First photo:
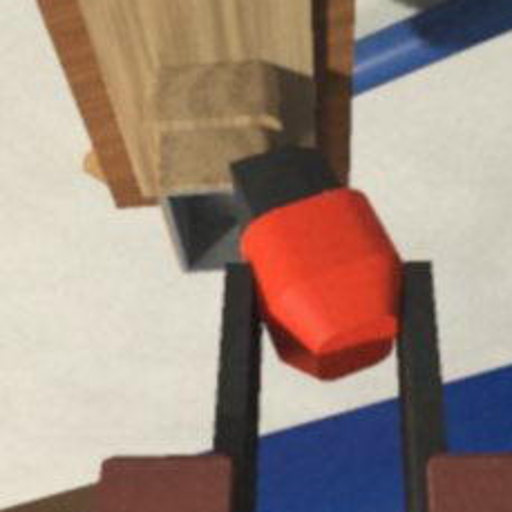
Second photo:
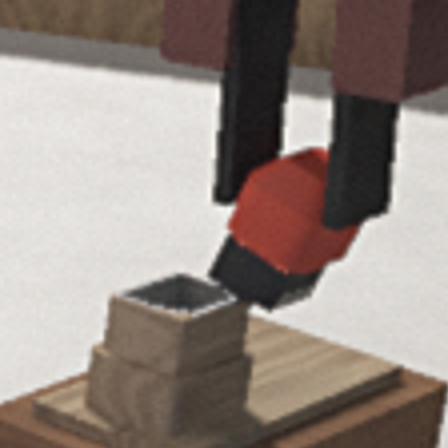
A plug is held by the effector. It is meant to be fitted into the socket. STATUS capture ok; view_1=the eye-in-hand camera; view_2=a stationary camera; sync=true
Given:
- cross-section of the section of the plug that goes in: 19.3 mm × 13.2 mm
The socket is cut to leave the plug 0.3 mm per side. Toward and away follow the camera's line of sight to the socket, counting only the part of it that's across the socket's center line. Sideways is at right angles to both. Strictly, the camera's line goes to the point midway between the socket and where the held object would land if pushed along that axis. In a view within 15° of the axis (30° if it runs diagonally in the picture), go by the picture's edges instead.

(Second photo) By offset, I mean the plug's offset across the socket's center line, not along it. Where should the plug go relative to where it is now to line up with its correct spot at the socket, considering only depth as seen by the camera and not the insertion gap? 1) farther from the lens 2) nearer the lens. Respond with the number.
2
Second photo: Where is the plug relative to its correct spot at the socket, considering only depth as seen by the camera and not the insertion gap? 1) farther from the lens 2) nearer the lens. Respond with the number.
1
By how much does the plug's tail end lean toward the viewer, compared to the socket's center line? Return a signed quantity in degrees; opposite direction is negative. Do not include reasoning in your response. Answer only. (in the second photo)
9
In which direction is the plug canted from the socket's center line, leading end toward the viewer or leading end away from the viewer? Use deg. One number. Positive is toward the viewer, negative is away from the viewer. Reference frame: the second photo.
-9
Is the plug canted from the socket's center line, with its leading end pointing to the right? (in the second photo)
No
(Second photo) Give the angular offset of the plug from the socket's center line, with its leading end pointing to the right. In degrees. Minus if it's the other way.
-15
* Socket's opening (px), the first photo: [222, 232]
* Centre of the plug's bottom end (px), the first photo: [279, 192]
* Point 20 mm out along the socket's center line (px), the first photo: [225, 344]
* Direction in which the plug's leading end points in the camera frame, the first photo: [-0.38, -0.80, 0.47]
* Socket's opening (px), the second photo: [181, 294]
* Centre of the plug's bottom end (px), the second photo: [261, 286]
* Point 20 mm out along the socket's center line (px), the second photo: [196, 194]
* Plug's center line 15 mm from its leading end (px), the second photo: [295, 221]
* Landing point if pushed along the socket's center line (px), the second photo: [260, 296]
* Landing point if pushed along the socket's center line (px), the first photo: [278, 181]
